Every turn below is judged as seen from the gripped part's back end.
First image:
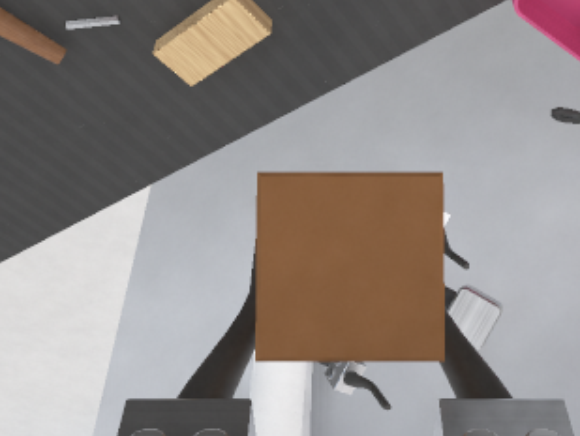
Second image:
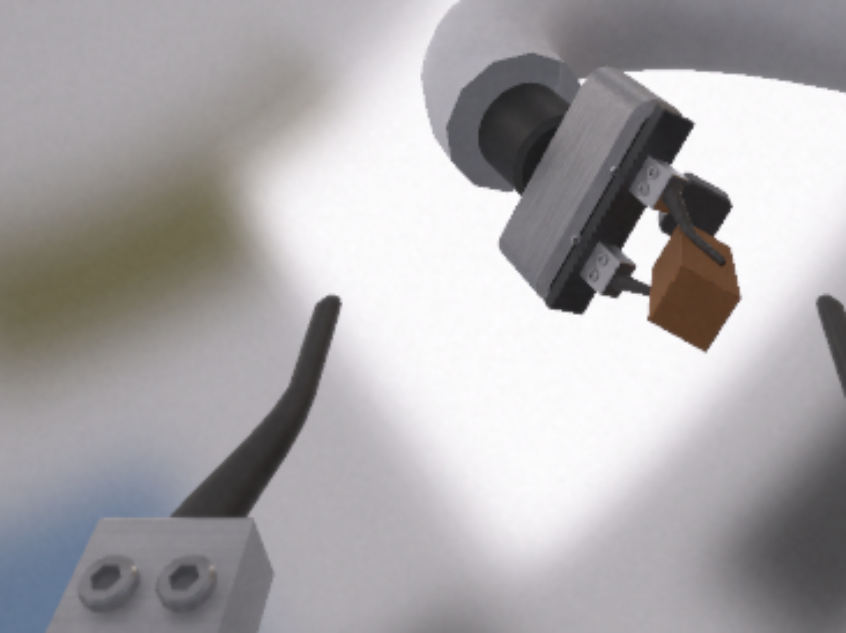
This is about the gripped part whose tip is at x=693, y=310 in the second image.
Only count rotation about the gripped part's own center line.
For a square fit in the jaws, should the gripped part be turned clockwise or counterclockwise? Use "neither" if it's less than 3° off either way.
neither
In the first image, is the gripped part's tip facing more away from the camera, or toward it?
Away
